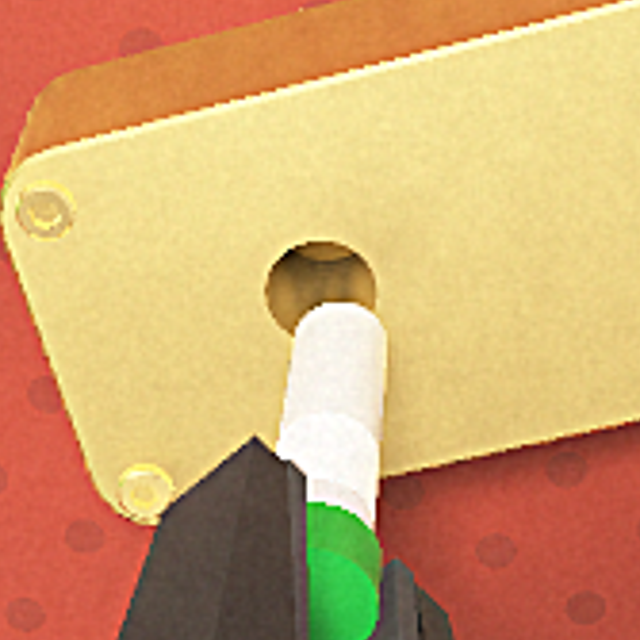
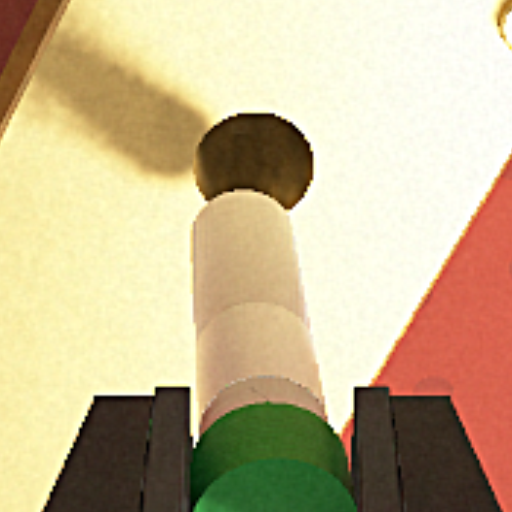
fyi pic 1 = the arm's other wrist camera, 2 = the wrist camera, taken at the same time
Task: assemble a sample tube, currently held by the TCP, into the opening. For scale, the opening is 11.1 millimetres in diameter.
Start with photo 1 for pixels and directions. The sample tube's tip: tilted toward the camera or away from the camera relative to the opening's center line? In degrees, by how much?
Toward, 1°

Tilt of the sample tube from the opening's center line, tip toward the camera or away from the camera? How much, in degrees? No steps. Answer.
Toward, 1°

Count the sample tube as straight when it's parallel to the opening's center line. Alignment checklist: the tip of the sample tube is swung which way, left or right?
right

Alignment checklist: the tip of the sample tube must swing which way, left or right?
left
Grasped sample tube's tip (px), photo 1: (341, 340)
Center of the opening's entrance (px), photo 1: (321, 292)
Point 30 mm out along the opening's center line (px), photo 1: (312, 434)
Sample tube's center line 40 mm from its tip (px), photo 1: (315, 563)
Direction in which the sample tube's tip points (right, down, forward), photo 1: [0.07, -0.53, 0.84]
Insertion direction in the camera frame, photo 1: [0.03, -0.52, 0.86]
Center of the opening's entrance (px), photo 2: (254, 167)
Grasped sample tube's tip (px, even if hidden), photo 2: (241, 233)
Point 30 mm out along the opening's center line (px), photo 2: (271, 328)
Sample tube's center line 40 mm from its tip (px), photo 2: (269, 479)
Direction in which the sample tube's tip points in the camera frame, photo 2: [-0.06, -0.36, 0.93]
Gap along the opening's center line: 10.6 mm
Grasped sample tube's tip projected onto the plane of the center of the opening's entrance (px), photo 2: (237, 182)
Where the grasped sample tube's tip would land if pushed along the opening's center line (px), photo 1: (342, 293)

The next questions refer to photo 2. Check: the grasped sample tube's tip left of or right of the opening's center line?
Left

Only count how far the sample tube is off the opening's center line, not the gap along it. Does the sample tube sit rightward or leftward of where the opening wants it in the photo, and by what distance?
Leftward, 1.7 mm
